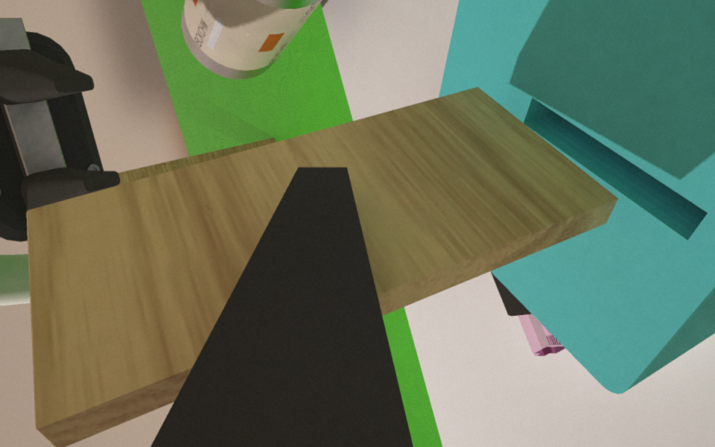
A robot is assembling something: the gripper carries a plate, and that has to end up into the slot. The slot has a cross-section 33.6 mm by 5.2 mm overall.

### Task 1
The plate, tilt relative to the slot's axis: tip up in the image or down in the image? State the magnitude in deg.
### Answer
Up, 0.9°
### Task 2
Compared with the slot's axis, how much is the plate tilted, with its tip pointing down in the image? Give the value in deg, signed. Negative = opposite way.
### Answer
-0.9
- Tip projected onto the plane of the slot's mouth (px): x=564, y=138
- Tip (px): x=536, y=147
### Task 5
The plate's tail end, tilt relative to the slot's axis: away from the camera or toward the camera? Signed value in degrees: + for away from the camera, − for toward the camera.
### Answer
+6.7
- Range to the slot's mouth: 9.0 cm
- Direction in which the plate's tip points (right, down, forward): [0.90, -0.31, 0.31]
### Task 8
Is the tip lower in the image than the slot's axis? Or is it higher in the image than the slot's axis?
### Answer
Higher
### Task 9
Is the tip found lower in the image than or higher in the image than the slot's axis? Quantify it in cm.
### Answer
Higher, 0.54 cm
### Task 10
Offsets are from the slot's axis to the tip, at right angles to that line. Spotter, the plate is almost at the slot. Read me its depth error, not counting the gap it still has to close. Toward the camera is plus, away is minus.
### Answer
-5.5 mm
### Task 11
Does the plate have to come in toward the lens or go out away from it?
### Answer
in
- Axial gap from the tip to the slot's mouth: 0.67 cm
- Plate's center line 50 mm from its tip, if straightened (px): x=241, y=237
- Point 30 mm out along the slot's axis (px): x=453, y=213
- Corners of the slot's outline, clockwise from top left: x=532, y=97, x=707, y=212, x=687, y=240, x=523, y=123
